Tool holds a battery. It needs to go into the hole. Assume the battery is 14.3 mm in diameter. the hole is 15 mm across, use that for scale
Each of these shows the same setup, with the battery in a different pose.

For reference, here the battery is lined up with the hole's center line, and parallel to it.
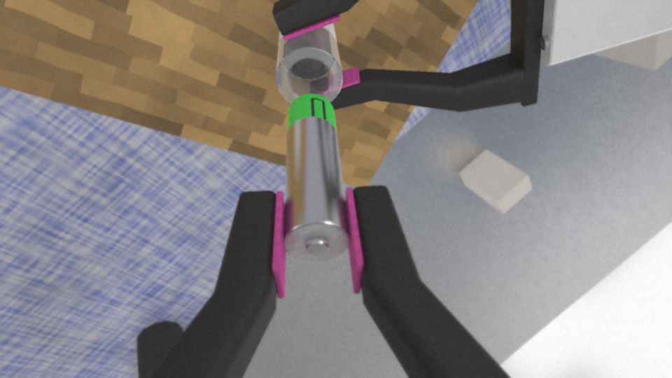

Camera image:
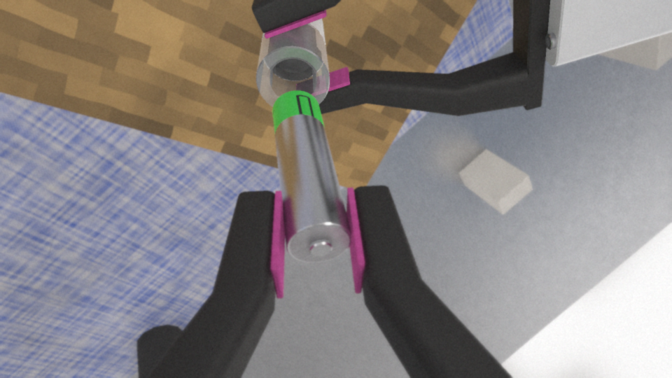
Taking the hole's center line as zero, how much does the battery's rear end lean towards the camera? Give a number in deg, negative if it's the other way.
-2

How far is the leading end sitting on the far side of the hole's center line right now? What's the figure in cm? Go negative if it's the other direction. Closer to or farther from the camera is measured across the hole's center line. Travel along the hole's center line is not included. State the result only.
+0.3

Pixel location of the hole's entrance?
(293, 82)

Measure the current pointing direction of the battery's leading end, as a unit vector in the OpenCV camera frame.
[-0.18, -0.72, 0.67]
